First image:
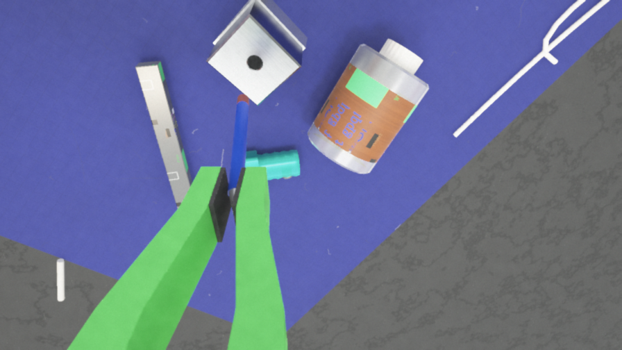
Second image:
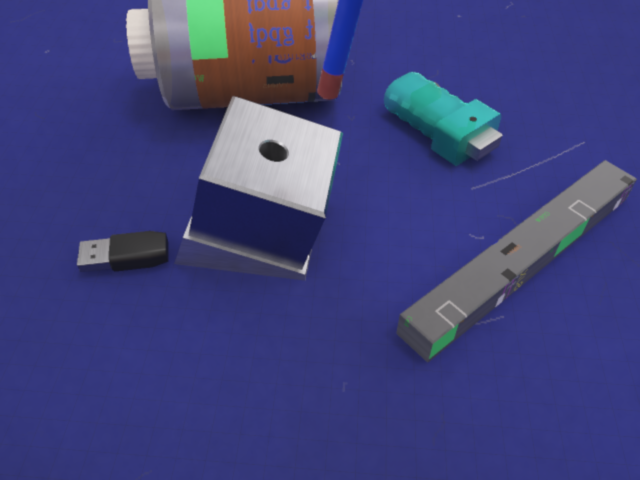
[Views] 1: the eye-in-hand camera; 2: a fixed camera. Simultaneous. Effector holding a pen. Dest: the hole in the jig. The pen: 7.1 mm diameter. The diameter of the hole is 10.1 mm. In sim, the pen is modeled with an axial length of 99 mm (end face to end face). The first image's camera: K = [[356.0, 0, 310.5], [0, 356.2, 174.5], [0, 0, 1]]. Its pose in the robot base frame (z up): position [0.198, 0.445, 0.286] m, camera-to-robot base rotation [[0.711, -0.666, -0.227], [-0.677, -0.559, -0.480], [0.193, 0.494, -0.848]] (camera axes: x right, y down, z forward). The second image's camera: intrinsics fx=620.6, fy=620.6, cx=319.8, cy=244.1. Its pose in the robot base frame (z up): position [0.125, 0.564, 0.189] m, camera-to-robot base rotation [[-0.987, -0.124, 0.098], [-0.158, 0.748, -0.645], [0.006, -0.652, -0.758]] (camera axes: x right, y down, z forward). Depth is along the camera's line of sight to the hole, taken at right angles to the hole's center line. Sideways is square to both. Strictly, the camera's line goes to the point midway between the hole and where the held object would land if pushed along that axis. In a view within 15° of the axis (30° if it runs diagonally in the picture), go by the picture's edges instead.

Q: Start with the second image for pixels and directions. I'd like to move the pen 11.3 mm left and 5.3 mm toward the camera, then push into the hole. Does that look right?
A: Not yet. Swing the pen's tail end 5 deg right and 4 deg toward the camera, pivoting on its leading end. Then make that move, and slide it straight in.
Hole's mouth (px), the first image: [254, 63]
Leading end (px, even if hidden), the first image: [243, 98]
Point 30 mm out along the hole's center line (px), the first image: [248, 84]
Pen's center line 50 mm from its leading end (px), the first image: [239, 145]
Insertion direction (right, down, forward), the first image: [0.01, -0.66, 0.75]
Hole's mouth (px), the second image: [273, 150]
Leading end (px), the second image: [327, 95]
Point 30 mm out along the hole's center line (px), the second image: [294, 84]
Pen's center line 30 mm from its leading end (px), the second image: [348, 10]
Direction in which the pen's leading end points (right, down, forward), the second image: [-0.20, 0.67, 0.71]
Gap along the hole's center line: 26.5 mm
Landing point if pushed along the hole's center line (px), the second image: [306, 151]
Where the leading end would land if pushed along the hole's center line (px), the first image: [249, 79]
